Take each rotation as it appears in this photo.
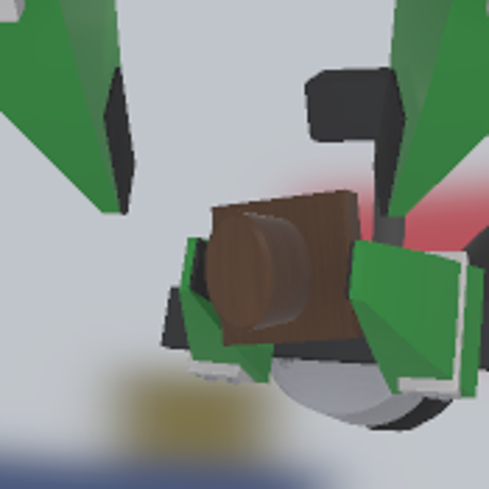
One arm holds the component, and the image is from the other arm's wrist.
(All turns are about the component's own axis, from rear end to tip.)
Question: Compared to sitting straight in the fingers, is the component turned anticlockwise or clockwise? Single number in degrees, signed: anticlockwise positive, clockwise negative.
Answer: +7
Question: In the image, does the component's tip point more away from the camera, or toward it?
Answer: toward
